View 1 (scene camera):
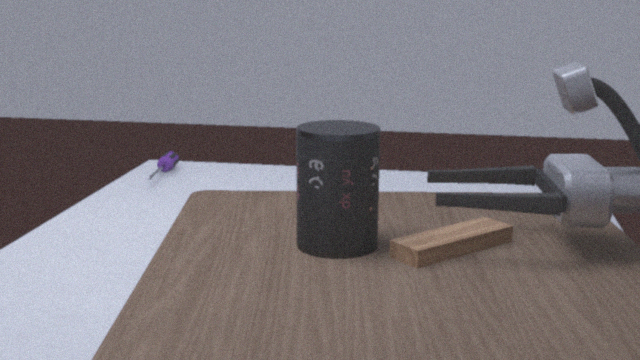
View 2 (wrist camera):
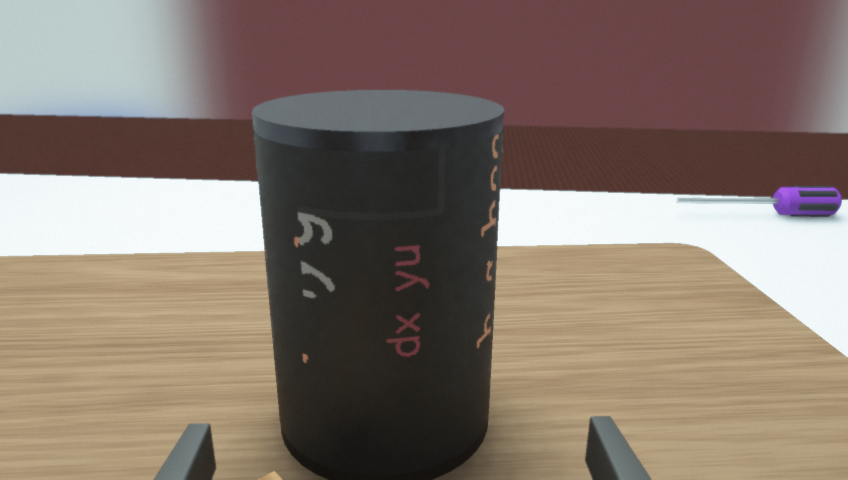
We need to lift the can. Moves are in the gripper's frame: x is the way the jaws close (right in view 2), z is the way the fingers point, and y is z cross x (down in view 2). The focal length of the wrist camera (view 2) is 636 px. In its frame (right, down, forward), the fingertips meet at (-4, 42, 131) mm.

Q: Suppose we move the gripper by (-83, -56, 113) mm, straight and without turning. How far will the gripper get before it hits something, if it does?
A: About 66 mm

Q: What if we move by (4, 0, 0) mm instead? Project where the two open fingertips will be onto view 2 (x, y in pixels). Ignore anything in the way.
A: (235, 446) and (608, 439)

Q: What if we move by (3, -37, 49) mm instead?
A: (259, 200) and (558, 198)

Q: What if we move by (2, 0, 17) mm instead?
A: (241, 396) and (574, 390)

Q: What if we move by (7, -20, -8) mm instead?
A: (230, 384) and (649, 377)
